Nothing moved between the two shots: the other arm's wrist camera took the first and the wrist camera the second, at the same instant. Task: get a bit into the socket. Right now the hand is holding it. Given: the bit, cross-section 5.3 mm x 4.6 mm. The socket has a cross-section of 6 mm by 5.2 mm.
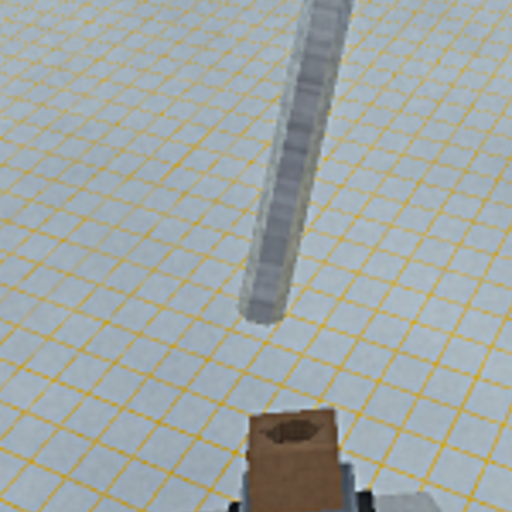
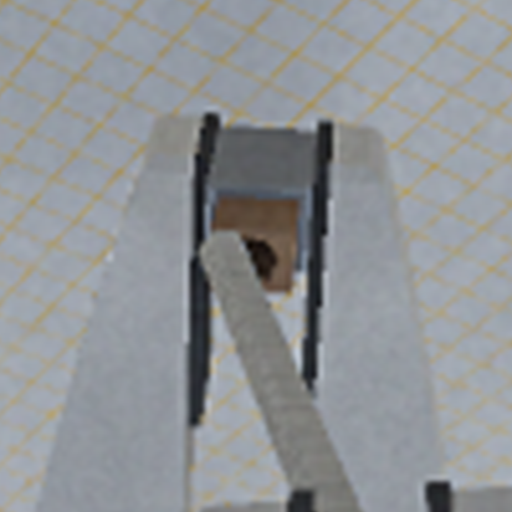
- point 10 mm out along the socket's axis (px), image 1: x=285, y=339
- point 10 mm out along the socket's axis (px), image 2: x=246, y=306
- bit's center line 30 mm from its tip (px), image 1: x=316, y=54
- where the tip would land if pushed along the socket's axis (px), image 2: x=229, y=206
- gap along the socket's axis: 10.1 mm
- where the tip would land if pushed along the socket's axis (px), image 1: x=266, y=401
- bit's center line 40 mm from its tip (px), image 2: x=314, y=471
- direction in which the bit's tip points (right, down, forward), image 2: [-0.33, -0.29, 0.90]
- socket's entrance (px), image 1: x=292, y=428
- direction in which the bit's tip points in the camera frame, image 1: [-0.22, 0.96, 0.16]
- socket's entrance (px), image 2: x=252, y=261

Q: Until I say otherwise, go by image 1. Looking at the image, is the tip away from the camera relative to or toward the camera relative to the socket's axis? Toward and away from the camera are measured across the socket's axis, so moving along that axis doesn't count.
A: away
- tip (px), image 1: x=259, y=317

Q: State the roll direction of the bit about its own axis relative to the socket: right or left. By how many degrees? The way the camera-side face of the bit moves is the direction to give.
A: Can't tell exactly from this view: probably between 30 degrees left and 1 degree left. A closer look or another angle would help.
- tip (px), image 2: x=221, y=249

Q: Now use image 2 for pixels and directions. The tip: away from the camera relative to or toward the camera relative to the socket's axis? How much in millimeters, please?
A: toward, 6.4 mm

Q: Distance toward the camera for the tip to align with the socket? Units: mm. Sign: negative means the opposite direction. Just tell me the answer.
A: -6.4

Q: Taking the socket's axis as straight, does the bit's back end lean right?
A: yes

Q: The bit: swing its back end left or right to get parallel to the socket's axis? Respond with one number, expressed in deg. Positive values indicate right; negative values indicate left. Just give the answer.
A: -16
